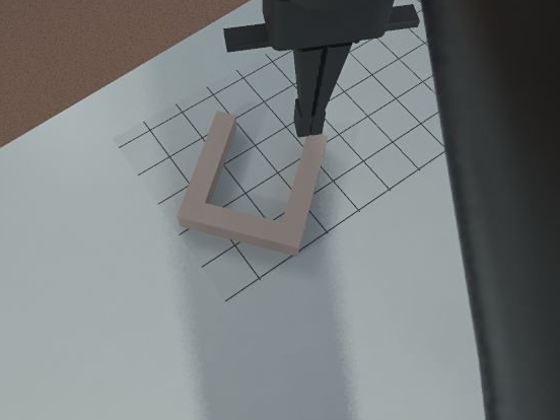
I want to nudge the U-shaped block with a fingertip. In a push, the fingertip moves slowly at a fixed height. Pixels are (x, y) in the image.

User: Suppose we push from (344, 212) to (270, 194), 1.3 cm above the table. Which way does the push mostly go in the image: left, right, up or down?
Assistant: left

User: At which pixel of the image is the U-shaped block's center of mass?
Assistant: (251, 191)

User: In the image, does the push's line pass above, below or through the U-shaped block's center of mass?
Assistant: Through it

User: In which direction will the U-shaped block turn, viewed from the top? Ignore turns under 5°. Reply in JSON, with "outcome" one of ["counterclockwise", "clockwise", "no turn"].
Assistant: {"outcome": "no turn"}
